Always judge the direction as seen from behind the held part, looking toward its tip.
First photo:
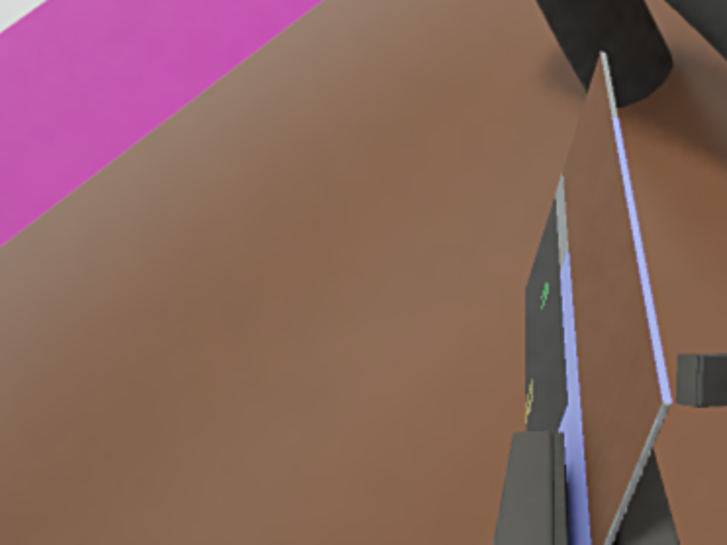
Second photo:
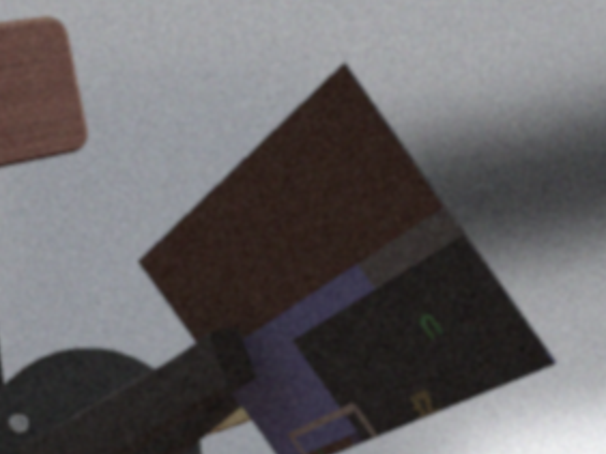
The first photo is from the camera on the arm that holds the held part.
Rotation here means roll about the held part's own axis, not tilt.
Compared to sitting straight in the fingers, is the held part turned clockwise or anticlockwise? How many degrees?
Clockwise, 18 degrees

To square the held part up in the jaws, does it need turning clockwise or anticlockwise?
Anticlockwise
